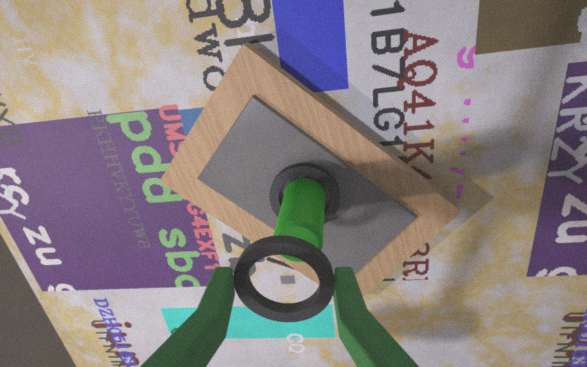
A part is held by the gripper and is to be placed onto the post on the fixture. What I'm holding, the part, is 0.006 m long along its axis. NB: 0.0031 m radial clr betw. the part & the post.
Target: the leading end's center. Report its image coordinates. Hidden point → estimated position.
(284, 276)
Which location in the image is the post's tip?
(297, 244)
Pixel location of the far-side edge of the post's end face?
(294, 261)
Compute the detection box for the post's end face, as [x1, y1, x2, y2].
[276, 226, 318, 261]
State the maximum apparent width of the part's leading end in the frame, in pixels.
98
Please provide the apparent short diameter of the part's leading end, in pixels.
77
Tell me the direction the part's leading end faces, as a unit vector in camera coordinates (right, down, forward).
[0.10, -0.43, 0.90]
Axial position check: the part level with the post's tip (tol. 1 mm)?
No
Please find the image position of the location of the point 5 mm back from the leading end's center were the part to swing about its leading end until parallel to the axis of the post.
(283, 284)
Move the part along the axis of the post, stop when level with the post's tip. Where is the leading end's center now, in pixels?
(289, 248)
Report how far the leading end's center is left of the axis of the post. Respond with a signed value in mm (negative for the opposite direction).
3.3
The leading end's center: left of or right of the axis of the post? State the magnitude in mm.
3.3 mm left
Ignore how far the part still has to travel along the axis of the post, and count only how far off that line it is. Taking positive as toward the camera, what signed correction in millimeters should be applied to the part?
+2.8 mm
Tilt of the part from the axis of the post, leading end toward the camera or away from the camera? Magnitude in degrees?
0 degrees
